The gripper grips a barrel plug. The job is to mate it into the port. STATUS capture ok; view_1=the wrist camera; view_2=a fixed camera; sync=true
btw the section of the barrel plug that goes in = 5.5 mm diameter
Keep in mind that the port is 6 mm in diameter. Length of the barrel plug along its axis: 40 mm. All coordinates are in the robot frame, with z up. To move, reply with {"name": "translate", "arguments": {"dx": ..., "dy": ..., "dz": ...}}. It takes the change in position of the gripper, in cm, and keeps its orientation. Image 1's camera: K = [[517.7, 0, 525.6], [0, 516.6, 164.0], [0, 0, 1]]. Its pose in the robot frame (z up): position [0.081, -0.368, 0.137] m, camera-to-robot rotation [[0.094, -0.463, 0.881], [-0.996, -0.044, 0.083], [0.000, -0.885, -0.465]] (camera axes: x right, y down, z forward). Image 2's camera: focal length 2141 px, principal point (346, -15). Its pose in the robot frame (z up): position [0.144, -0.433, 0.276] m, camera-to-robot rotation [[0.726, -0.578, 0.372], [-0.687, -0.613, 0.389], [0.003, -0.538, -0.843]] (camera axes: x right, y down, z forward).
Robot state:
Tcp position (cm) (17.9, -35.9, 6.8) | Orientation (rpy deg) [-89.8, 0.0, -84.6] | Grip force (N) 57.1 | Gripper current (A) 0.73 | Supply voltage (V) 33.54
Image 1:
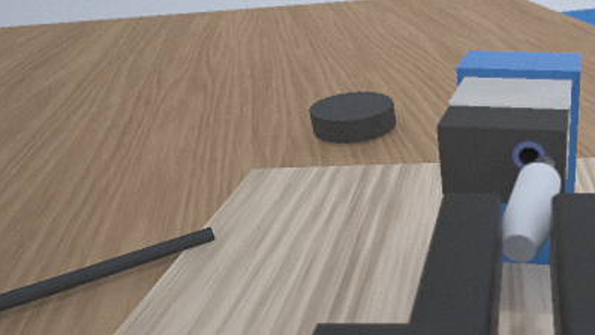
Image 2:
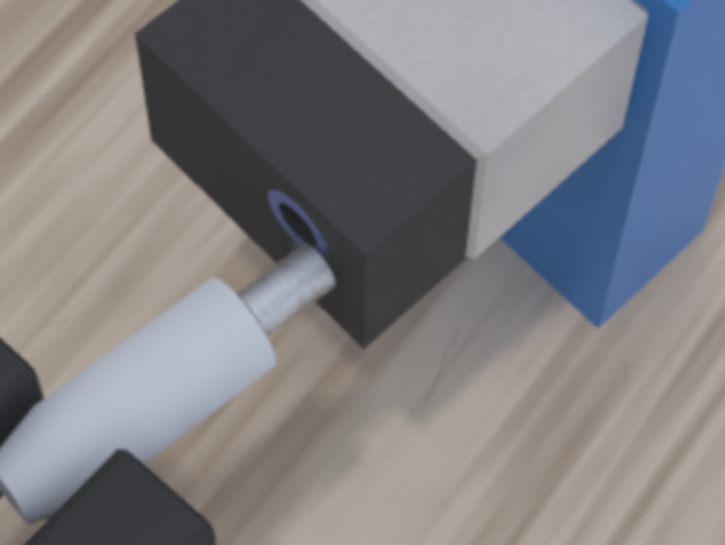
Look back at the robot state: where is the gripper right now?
(17.9, -35.9, 6.8)
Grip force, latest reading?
57.1 N
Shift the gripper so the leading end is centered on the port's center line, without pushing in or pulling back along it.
{"name": "translate", "arguments": {"dx": 0.0, "dy": 0.4, "dz": 0.2}}
